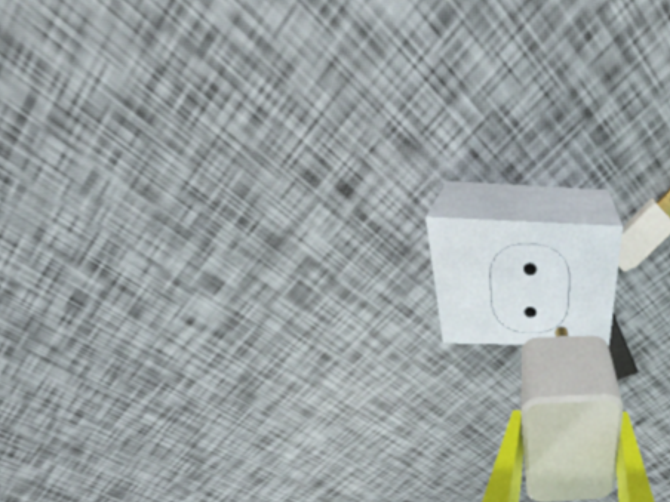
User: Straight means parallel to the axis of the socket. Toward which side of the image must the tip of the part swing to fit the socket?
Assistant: Right
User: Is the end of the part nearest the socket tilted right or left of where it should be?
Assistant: left
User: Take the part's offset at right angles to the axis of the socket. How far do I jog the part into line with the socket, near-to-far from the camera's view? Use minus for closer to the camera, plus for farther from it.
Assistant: -2 mm
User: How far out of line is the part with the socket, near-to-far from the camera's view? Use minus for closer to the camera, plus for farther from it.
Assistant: +2 mm
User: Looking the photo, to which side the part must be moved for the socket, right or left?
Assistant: Left
